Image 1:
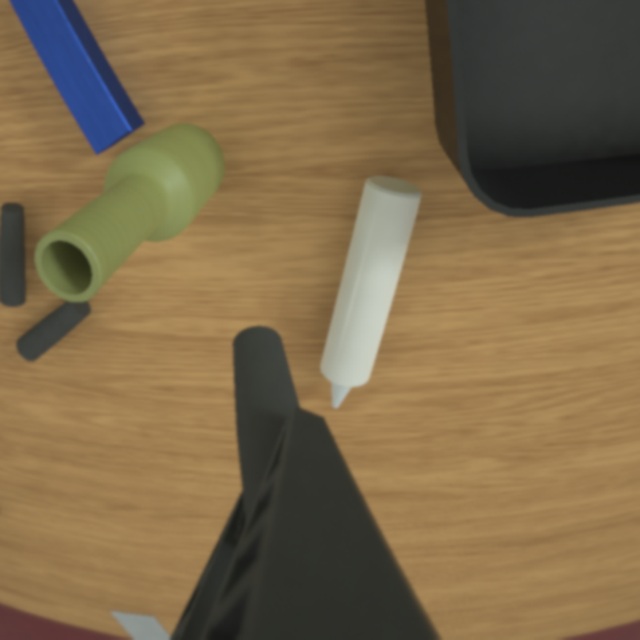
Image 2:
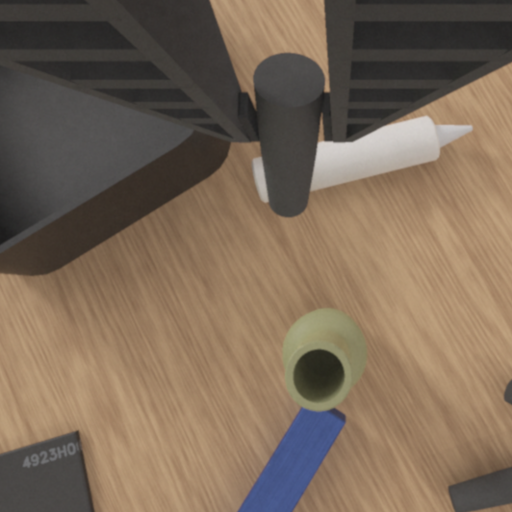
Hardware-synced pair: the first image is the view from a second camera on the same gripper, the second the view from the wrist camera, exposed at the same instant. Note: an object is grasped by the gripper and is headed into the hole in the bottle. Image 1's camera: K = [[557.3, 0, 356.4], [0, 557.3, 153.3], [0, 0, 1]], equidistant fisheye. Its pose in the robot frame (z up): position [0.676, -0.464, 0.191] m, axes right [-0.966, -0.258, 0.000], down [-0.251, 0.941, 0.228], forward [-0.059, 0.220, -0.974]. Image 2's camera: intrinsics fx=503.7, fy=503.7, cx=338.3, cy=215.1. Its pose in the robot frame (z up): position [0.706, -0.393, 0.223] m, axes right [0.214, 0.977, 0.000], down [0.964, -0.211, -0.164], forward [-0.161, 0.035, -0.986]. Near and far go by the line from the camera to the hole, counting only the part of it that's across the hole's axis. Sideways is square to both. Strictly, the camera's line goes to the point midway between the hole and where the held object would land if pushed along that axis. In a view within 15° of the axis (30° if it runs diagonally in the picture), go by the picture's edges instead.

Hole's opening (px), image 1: (66, 268)
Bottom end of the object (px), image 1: (257, 343)
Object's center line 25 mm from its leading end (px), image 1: (273, 443)
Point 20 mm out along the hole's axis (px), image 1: (20, 310)
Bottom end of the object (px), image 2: (288, 200)
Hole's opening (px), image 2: (318, 375)
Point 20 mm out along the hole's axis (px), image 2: (315, 390)
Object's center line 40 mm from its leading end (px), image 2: (289, 94)
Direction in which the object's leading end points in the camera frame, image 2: [-0.09, 0.47, 0.88]
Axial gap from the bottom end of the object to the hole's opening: 4 mm
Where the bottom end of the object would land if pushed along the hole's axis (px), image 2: (289, 202)
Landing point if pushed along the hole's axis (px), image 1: (260, 334)
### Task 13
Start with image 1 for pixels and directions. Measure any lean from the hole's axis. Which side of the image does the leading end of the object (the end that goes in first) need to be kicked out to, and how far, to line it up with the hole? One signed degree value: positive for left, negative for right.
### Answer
-19°
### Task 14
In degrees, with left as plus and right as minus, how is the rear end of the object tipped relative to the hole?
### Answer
-19°
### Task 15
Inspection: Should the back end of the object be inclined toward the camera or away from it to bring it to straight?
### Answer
The back end should be inclined 2° toward the camera.
